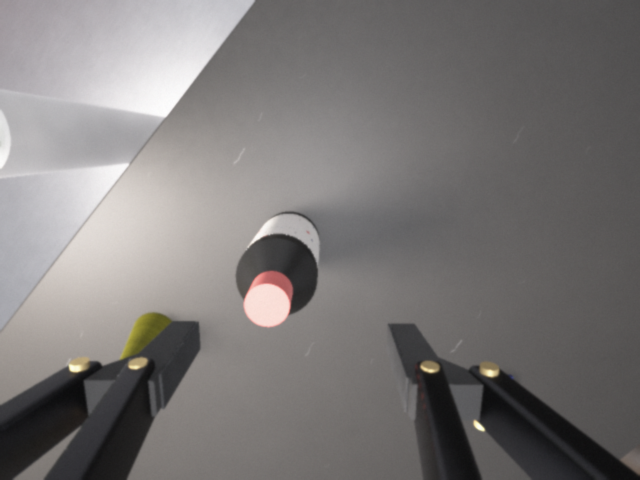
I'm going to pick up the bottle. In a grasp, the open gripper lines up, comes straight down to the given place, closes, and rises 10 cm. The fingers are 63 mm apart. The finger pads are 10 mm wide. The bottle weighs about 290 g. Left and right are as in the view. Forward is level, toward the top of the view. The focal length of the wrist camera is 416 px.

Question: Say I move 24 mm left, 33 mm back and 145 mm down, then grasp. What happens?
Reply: It's held firmly, and lifts cleanly.
